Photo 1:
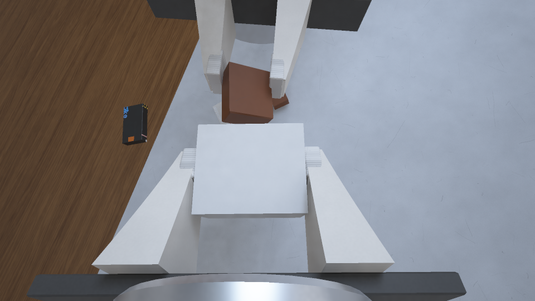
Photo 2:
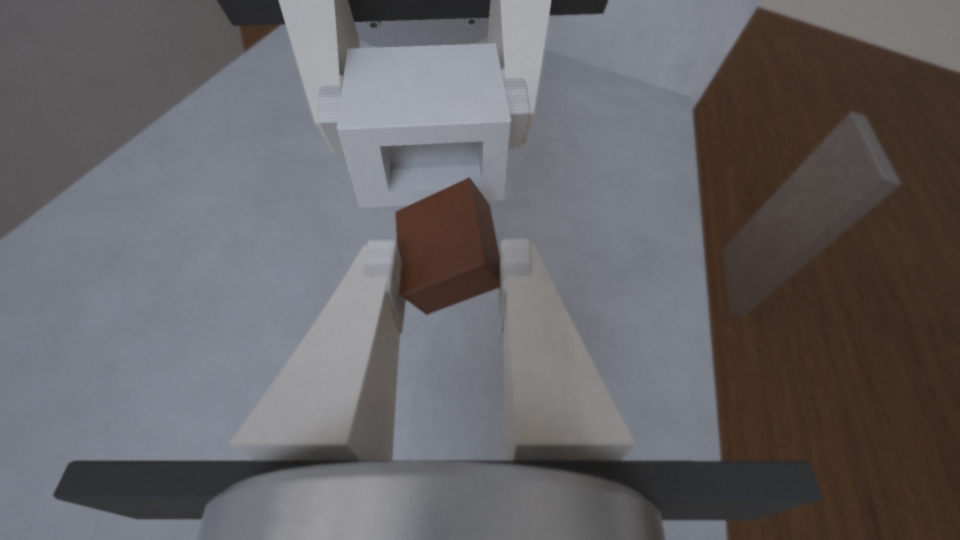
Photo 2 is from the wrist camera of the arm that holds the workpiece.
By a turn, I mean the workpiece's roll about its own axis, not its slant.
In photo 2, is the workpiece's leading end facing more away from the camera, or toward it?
away
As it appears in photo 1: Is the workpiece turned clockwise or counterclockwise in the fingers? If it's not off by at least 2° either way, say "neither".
clockwise
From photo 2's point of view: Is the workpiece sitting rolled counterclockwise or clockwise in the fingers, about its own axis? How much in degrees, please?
26° counterclockwise
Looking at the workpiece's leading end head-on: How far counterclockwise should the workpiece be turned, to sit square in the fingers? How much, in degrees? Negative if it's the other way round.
+26
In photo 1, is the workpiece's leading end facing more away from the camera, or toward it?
toward
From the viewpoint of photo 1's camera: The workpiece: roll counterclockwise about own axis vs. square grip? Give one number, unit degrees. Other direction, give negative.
-26
